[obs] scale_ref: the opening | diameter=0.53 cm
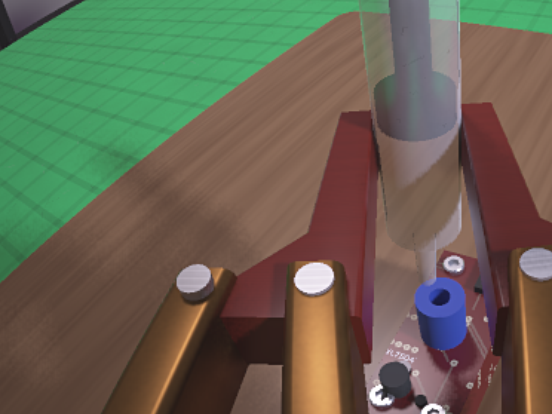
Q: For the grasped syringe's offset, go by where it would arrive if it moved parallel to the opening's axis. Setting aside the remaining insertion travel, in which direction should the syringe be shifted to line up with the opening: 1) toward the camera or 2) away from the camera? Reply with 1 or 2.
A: 2
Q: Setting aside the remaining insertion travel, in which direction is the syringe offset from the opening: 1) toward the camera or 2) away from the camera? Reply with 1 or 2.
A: 1
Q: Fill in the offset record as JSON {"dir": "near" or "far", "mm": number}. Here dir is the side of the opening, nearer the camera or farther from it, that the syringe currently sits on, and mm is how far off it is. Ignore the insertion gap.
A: {"dir": "near", "mm": 2.4}
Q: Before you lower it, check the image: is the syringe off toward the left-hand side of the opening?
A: Yes
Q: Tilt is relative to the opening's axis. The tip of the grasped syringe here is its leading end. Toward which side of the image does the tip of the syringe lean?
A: Left
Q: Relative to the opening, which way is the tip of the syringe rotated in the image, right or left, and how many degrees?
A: Left, 3 degrees
